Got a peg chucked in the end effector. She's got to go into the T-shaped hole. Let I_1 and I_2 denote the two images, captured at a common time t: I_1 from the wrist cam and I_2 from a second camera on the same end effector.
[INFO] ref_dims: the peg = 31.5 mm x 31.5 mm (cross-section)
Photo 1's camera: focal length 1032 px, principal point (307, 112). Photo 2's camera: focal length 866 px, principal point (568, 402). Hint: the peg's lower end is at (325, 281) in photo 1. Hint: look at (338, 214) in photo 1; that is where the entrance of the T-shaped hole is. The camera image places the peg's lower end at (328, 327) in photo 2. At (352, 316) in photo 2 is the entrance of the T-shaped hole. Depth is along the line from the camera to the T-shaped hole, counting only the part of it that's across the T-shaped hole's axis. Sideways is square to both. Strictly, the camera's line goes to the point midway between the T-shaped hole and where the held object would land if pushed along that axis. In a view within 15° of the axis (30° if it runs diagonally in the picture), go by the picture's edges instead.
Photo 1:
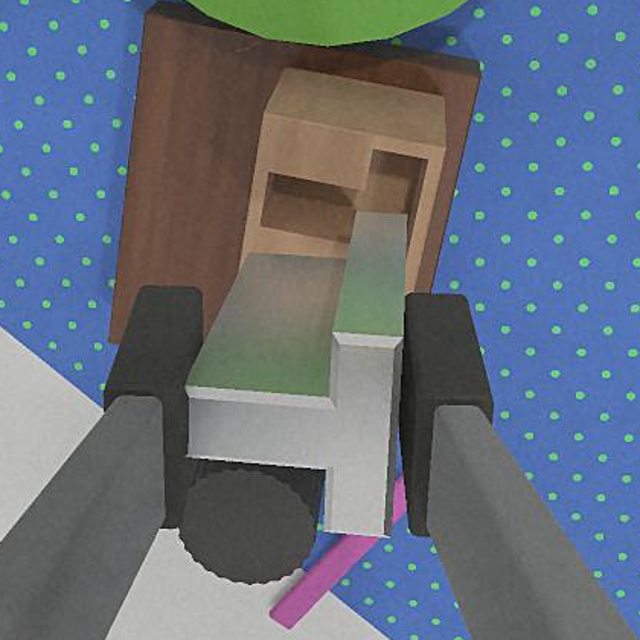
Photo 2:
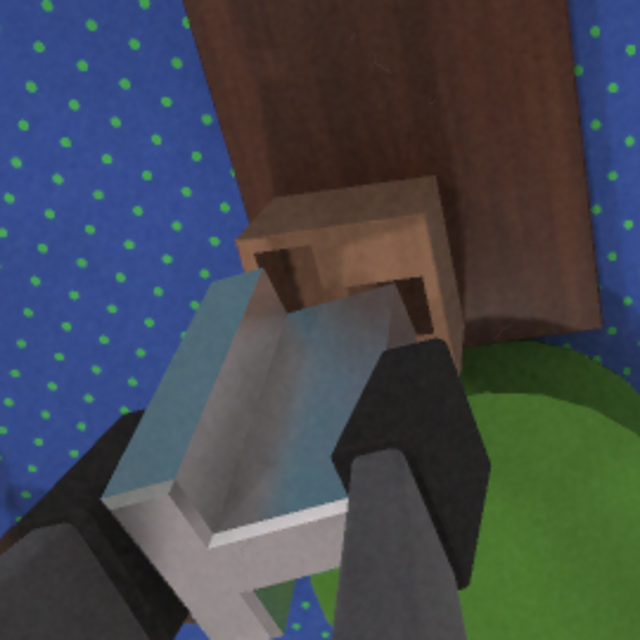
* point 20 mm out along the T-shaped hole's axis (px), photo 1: (329, 255)
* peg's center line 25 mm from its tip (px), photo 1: (313, 330)
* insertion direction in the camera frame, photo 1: [0.11, -0.32, 0.94]
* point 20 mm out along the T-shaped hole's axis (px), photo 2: (337, 353)
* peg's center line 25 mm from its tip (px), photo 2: (310, 400)
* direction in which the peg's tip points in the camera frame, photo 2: [-0.10, -0.57, 0.82]
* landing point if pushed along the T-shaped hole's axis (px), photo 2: (345, 291)
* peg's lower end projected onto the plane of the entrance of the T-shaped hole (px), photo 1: (334, 237)
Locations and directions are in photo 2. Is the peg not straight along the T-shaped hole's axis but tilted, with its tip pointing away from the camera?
no
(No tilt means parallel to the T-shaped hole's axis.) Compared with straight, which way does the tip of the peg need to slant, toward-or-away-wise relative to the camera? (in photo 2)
Away from the camera
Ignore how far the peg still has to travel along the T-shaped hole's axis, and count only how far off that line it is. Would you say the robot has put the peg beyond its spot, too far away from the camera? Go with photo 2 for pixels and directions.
No
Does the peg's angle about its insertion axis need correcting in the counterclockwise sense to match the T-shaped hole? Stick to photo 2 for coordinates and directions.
No.
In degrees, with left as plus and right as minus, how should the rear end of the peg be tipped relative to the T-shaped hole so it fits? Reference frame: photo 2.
+5°
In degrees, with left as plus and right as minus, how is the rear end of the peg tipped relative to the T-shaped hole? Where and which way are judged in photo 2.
-5°
